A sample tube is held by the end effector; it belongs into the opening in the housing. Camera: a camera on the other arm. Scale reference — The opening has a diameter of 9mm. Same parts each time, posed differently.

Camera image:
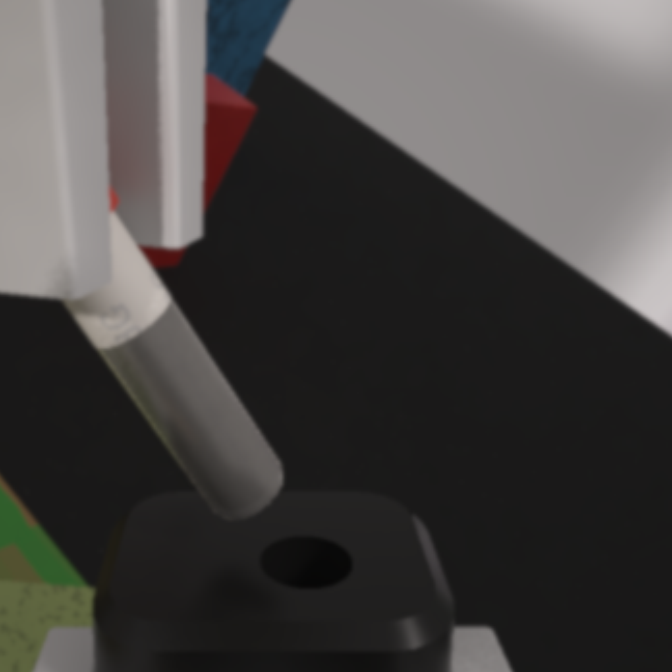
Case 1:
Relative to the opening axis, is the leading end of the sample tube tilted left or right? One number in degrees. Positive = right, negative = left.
29

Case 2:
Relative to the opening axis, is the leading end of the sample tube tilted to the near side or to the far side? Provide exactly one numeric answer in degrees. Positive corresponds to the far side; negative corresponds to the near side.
10

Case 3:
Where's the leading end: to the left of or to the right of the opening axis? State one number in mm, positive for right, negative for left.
-5.5
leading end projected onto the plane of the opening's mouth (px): (250, 542)
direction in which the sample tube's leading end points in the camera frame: [0.50, 0.81, 0.31]

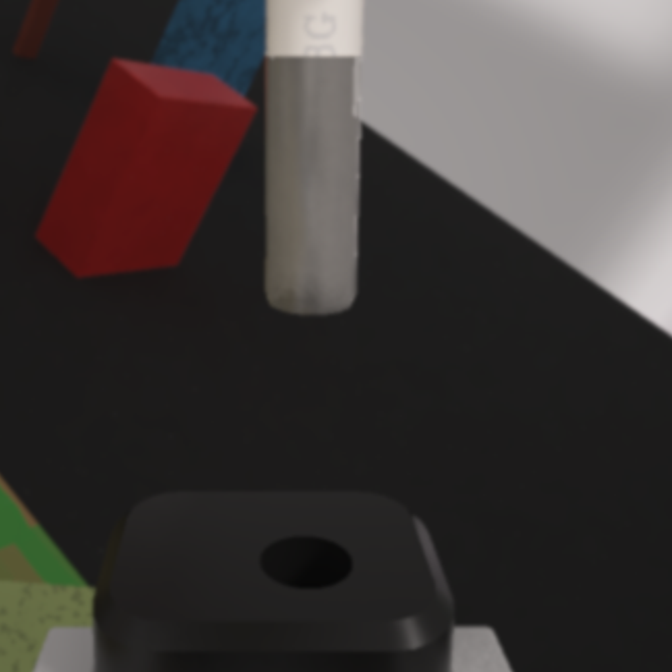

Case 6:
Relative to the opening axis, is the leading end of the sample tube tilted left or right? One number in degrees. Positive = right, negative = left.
0

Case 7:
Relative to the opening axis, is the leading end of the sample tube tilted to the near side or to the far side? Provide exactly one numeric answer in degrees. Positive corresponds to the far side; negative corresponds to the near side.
0

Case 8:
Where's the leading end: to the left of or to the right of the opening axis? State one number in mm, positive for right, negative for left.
0.0
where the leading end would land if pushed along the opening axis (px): (306, 561)
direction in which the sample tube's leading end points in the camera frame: [0.00, 0.98, 0.21]

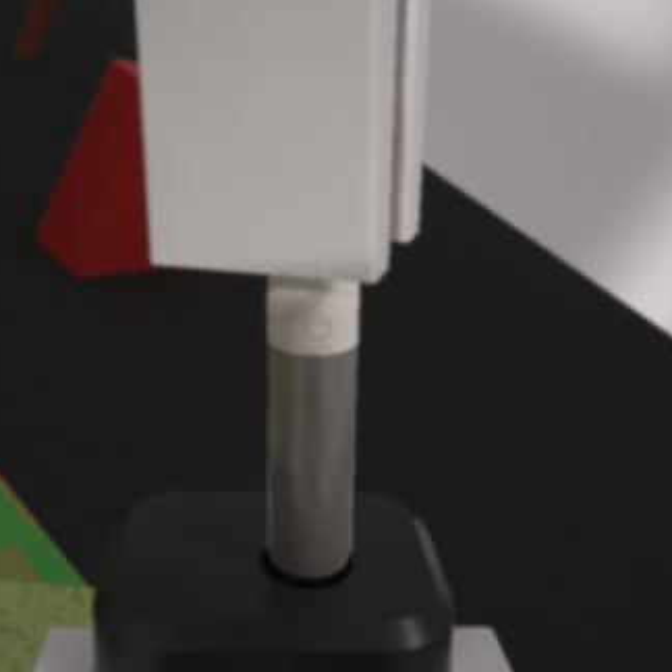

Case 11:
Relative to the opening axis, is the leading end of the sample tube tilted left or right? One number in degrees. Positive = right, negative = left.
0

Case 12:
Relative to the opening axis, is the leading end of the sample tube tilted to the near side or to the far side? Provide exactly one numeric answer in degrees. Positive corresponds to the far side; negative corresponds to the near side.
0

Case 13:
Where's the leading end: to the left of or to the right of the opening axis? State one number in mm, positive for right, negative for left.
0.3
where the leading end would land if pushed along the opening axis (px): (308, 561)
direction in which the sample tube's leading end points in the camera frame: [0.00, 0.98, 0.21]
